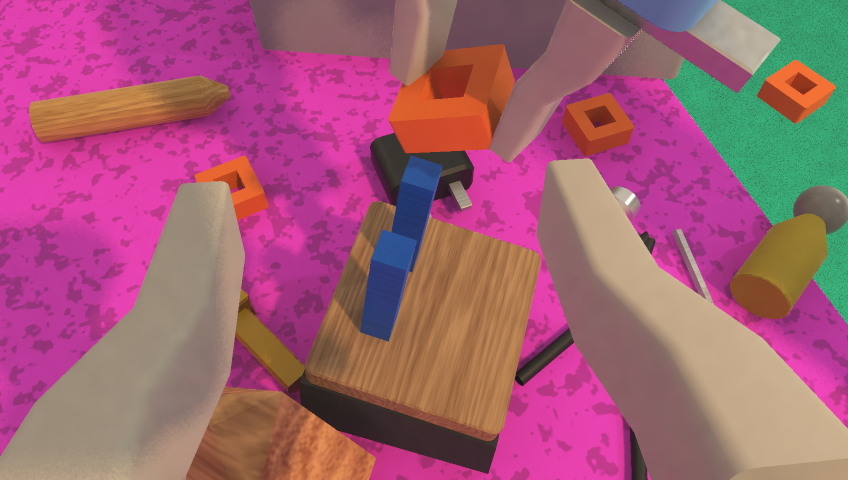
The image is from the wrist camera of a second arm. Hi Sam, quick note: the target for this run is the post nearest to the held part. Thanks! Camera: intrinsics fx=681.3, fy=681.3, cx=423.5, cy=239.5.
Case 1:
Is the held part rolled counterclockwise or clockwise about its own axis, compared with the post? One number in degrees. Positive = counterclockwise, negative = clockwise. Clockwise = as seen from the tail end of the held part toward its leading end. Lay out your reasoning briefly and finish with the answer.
Across its leading end, its midline runs from x=416, y=119 to x=506, y=113
Matched to the post, that would run from x=416, y=118 to x=506, y=113
So it's rolled about 1° counterclockwise
Final answer: 1
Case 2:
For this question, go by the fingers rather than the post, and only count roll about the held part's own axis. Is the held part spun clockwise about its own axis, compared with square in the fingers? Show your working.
Across its leading end, its midline runs from x=416, y=119 to x=506, y=113
Square in the fingers, that would run from x=426, y=103 to x=496, y=130
So it's rolled about 28° counterclockwise
Final answer: no
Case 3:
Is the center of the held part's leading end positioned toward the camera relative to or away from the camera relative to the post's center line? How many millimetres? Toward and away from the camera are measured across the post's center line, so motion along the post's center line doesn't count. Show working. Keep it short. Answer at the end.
Leading end at x=460, y=116, post at x=422, y=173
Gap along the axis ≈ 31.5 mm
Pushed straight on, it lands at x=442, y=178
Its miss has a component of 0.2 px toward the camera
Scale that way ≈ 2.41 px/mm
Offset = 0.2 / 2.41 = 0.1 mm
Final answer: toward, 0.1 mm
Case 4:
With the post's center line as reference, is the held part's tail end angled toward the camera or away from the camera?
away
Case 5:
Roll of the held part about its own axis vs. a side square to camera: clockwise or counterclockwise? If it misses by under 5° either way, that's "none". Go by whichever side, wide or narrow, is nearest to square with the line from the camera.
clockwise
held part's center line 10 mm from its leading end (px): x=449, y=90
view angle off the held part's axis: 51°
